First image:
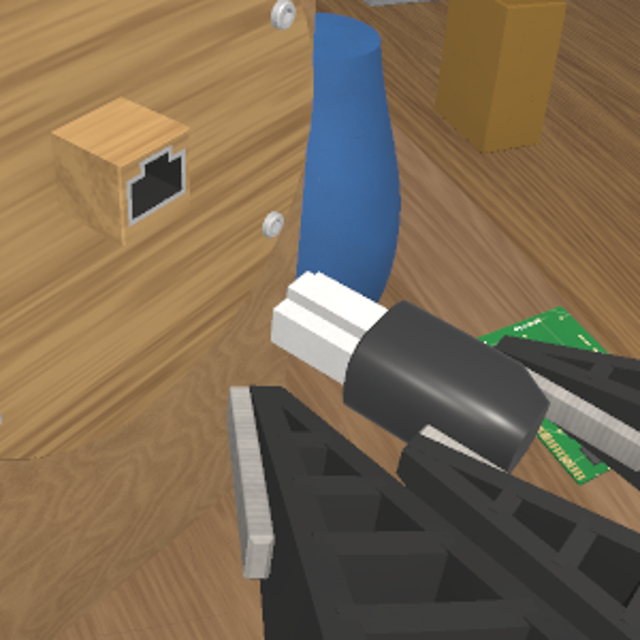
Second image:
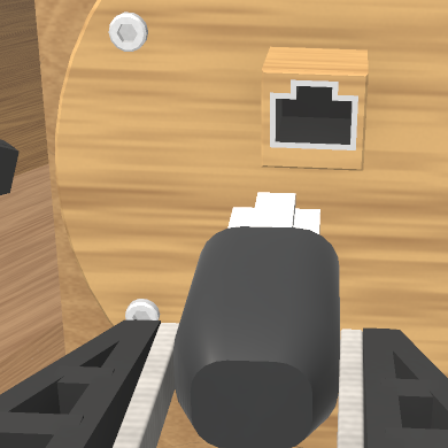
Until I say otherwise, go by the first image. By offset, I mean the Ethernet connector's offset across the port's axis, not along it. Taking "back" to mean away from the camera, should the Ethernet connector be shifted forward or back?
forward
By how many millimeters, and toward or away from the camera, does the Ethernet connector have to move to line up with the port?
1.4 mm toward the camera.
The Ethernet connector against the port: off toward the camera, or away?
away
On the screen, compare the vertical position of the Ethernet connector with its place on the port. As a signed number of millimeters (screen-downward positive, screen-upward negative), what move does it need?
-6.4 mm
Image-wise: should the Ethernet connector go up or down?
Up
